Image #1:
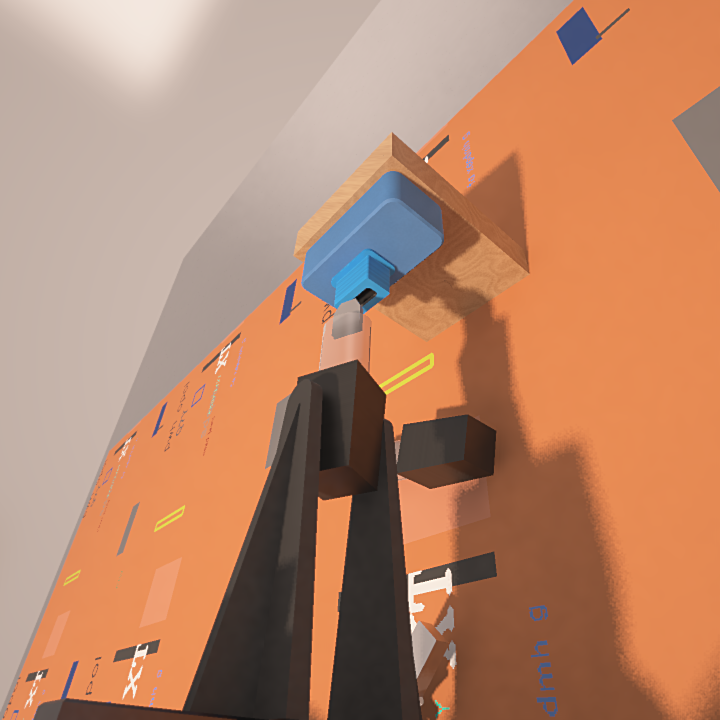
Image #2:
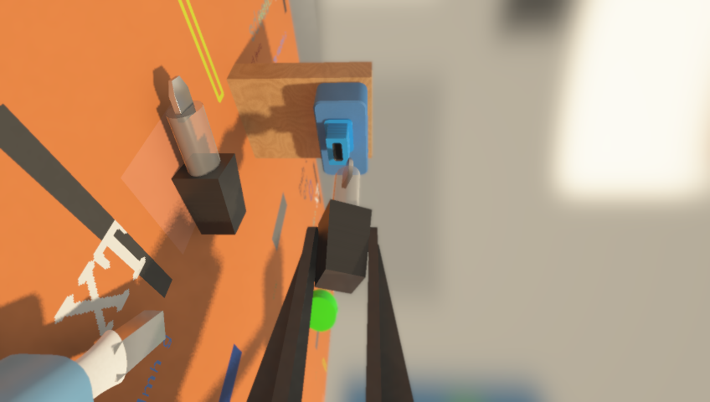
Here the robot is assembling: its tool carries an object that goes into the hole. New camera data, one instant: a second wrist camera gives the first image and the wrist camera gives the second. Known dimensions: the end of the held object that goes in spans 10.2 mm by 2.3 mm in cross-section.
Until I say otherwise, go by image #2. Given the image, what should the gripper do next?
Turn the object 22 deg anticlockwise, as seen from its tail end. Shift the object 5.8 mm to the left. Then guide it straight in.
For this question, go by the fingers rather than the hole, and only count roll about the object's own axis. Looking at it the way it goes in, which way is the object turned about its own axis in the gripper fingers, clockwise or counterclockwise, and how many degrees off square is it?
22° clockwise
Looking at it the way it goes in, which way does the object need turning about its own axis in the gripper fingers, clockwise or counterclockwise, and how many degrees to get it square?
22° counterclockwise
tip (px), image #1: (349, 302)
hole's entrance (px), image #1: (361, 299)
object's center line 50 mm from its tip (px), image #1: (339, 429)
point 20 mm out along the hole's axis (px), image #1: (358, 342)
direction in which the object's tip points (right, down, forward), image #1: [0.04, -0.78, 0.63]
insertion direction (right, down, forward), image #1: [0.04, -0.78, 0.63]
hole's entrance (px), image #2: (337, 152)
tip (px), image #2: (348, 161)
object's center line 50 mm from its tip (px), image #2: (342, 245)
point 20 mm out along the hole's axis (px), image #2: (334, 180)
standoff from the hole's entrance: 5.7 mm
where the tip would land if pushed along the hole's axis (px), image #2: (349, 153)
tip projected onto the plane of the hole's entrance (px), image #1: (350, 290)
